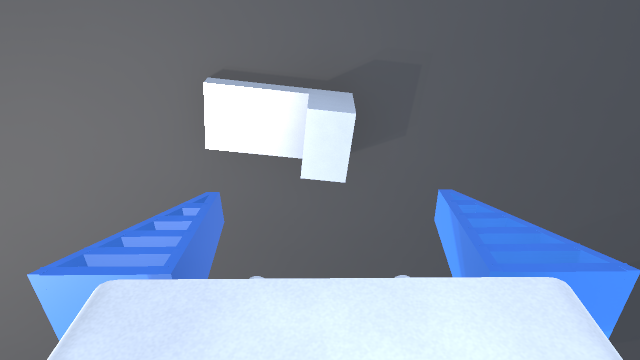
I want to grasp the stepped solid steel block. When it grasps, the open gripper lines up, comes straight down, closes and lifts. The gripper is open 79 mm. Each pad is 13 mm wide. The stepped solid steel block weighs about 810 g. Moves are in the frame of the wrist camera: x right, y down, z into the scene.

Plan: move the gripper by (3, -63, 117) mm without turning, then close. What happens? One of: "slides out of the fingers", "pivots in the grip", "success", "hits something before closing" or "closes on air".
success
